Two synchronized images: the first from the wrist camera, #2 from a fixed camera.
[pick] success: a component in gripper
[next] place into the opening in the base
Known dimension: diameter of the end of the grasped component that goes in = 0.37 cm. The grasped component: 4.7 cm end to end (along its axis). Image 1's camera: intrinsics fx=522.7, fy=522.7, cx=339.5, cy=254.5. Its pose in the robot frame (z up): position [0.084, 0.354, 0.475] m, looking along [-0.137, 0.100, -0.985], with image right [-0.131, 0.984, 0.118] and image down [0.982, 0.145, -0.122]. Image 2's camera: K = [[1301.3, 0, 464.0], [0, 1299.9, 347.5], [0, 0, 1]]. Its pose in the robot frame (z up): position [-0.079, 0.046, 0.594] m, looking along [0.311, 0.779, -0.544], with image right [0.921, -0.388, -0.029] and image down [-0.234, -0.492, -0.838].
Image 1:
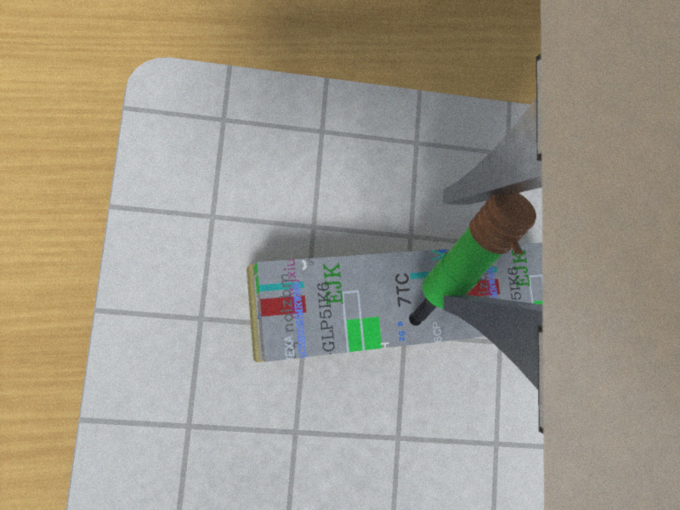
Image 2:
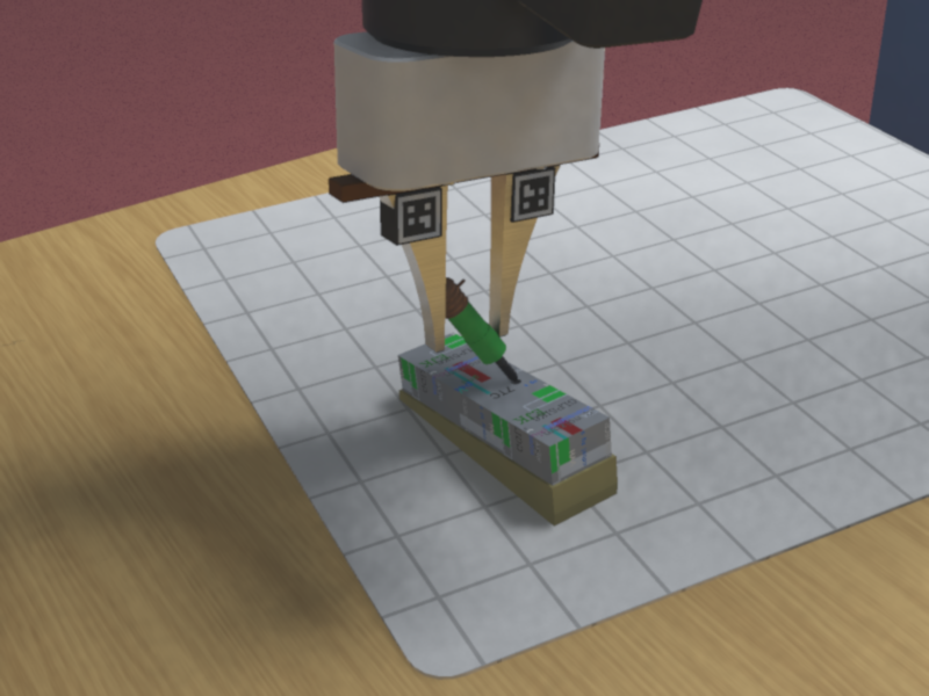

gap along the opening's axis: 0.8 mm
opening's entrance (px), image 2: (515, 381)
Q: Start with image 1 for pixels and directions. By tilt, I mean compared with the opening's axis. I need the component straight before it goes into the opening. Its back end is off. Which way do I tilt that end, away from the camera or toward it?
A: Toward the camera.
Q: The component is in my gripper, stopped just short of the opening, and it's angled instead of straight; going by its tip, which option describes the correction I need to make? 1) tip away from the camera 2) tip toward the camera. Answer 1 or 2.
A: 1
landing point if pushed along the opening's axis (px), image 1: (415, 318)
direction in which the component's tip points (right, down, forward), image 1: [-0.33, 0.58, 0.74]
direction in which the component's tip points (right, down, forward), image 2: [0.56, 0.66, 0.49]
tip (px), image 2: (515, 379)
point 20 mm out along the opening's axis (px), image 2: (511, 331)
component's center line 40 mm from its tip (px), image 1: (496, 228)
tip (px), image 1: (416, 318)
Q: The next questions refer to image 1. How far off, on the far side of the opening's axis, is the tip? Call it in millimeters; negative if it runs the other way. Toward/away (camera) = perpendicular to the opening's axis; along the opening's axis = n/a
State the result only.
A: 0.0
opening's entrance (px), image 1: (415, 318)
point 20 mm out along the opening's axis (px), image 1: (447, 317)
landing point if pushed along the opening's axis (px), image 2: (516, 381)
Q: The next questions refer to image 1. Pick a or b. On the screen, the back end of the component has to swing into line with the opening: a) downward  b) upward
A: a
